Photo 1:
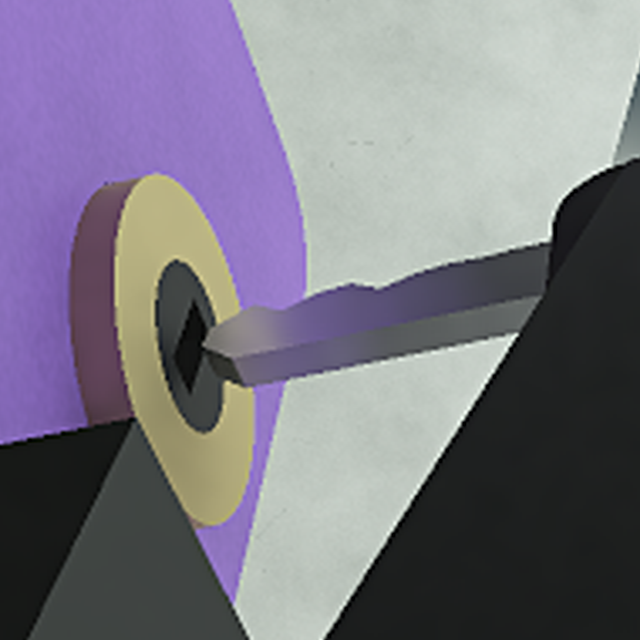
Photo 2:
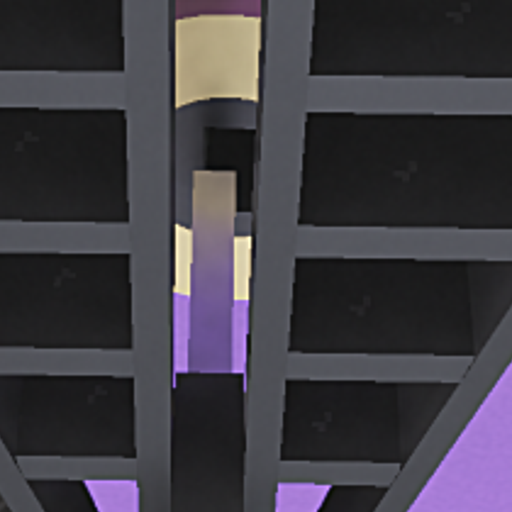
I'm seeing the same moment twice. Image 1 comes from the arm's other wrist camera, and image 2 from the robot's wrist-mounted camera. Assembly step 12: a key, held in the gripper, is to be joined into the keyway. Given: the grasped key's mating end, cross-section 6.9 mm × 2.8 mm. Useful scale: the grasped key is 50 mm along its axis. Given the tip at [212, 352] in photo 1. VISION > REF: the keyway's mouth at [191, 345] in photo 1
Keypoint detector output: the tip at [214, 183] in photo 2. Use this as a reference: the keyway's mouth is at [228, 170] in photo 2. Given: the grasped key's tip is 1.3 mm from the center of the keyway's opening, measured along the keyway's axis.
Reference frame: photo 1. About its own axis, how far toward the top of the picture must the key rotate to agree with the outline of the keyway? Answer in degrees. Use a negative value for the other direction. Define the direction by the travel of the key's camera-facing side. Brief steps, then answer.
Across its tip, its midline runs from [205, 337] to [219, 367]
Matched to the keyway, that would run from [205, 337] to [219, 367]
So it's rolled about 0°
So: 0
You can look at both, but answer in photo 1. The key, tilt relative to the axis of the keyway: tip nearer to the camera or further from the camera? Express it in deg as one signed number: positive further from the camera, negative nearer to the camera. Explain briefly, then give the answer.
Tip at [212, 352]
20 mm back along its center line: [472, 299]
If it were straight, that would be at [476, 294]
The difference has a component of 4.1 px nearer to the camera
At about 2.2 px/mm, that's 4.1 / 2.2 = 1.9 mm
Its back end leans asin(1.9 / 20) = 5° that way, so its tip points further from the camera
So: +5
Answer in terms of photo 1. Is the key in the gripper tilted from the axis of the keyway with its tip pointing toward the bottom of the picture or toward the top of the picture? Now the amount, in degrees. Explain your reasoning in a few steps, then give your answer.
Tip at [212, 352]
20 mm back along its center line: [472, 299]
If it were straight, that would be at [476, 294]
The difference has a component of 3.7 px toward the bottom of the picture
At about 13.77 px/mm, that's 3.7 / 13.77 = 0.3 mm
Its back end leans asin(0.3 / 20) = 1° that way, so its tip points toward the top of the picture
So: Up, 1°
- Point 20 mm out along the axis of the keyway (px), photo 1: [456, 287]
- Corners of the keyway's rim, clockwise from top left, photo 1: [193, 297], [209, 335], [189, 396], [172, 357]
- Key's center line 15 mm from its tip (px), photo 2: [210, 338]
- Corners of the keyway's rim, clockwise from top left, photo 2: [203, 126], [256, 128], [252, 212], [202, 210]
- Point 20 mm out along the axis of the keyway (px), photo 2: [213, 397]
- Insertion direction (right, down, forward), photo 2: [0.07, -0.87, 0.48]
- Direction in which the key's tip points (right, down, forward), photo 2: [0.03, -0.83, 0.55]
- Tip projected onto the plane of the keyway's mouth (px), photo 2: [215, 169]
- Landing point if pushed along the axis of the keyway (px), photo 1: [195, 356]
